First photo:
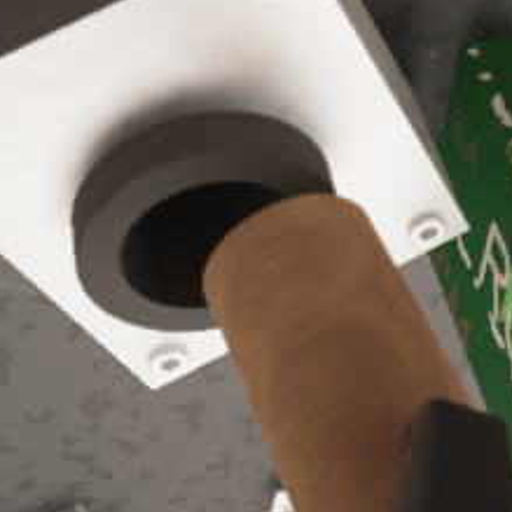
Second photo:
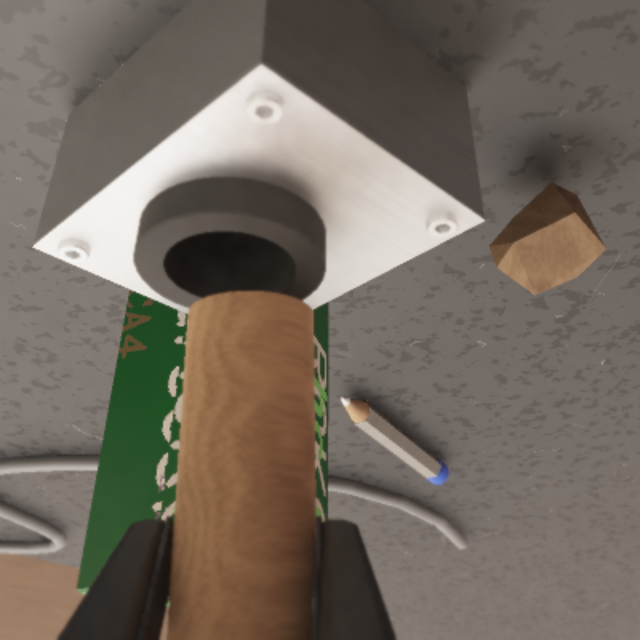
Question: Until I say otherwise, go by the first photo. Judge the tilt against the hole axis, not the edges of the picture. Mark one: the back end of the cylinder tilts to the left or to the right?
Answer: right
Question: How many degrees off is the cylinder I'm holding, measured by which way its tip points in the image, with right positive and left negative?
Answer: -8°
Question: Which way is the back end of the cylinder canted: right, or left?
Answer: It's canted right.
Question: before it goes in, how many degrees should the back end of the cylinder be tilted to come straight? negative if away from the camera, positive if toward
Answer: +3°
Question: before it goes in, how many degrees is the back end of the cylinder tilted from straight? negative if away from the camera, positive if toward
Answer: -3°
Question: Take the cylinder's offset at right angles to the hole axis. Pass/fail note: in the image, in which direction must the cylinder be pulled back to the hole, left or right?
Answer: Left
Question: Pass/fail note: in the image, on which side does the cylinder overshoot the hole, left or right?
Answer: Right
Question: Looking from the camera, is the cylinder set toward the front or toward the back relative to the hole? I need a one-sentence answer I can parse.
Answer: It is set toward the back.
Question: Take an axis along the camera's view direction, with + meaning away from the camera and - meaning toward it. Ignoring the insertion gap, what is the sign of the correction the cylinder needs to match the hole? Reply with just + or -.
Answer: -
